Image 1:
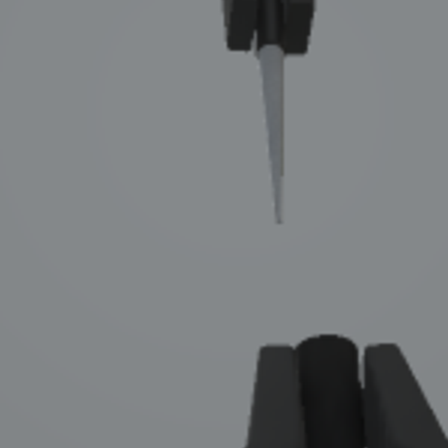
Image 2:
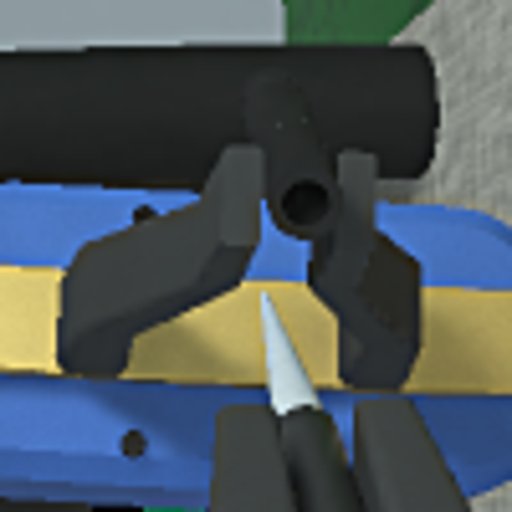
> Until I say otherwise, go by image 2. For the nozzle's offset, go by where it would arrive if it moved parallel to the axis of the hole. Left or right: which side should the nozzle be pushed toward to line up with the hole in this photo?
right

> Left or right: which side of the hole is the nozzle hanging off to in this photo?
left

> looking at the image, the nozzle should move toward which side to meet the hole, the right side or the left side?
the right side

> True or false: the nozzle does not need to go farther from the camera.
True

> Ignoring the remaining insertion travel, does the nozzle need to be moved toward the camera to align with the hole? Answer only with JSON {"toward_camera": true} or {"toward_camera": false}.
{"toward_camera": true}

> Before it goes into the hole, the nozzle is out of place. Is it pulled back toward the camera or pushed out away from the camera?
Pushed out

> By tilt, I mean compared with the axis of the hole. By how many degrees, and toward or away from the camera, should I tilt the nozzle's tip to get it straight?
5 degrees, toward the camera.

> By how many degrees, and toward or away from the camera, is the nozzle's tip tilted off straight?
5 degrees, away from the camera.
